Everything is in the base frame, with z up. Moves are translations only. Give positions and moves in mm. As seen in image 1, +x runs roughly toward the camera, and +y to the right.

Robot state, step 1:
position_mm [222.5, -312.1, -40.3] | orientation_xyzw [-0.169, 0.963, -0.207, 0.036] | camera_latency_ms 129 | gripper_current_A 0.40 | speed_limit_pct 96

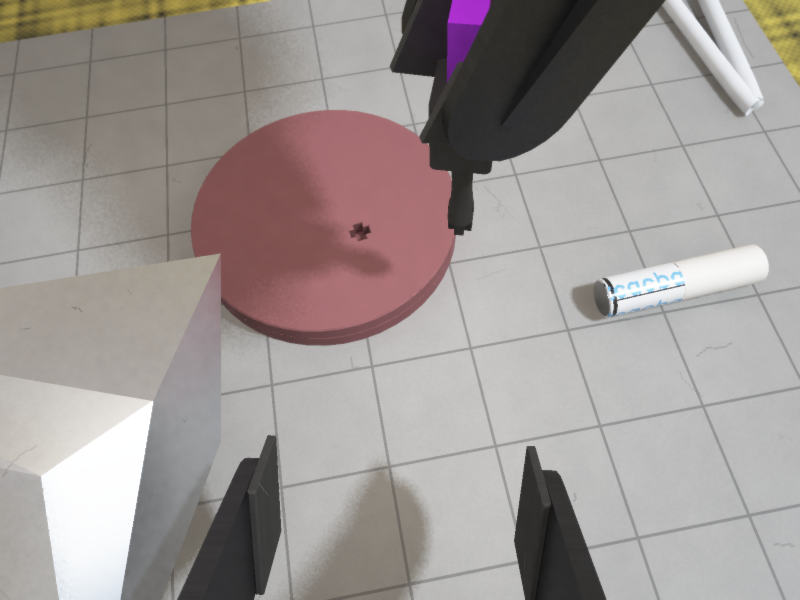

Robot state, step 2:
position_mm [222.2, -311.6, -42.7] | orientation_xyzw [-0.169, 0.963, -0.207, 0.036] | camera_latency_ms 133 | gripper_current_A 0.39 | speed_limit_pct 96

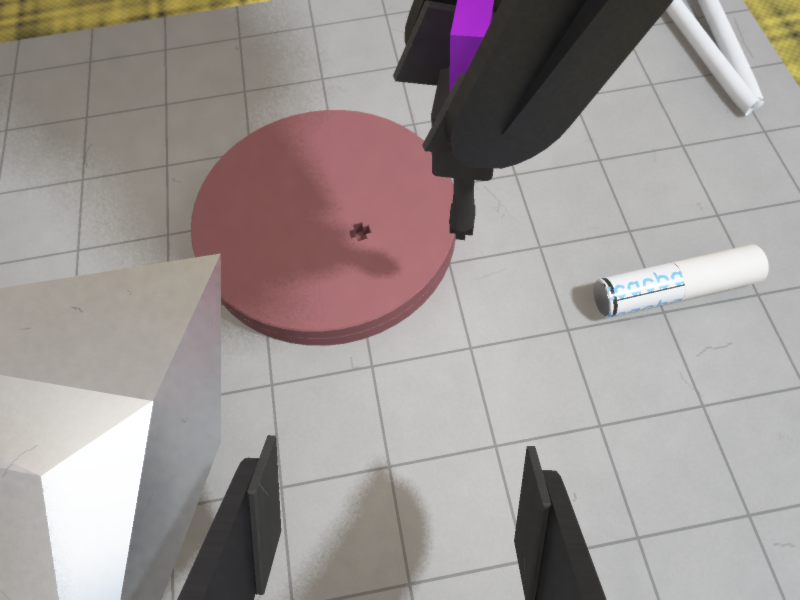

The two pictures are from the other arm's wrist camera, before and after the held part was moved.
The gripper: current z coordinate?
-42.7 mm

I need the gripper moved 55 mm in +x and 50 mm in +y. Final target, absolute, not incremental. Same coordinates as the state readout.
[277.2, -261.6, -42.7]

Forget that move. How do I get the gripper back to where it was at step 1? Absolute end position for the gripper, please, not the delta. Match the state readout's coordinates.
[222.5, -312.1, -40.3]
